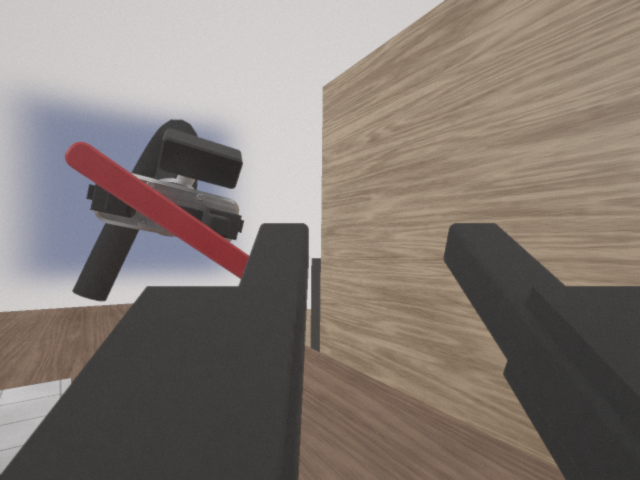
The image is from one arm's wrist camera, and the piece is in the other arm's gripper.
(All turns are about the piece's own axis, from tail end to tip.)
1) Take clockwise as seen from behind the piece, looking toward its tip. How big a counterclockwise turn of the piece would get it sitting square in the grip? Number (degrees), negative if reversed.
-23
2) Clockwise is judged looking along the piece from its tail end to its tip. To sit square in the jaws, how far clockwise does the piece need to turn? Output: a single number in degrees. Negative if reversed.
23
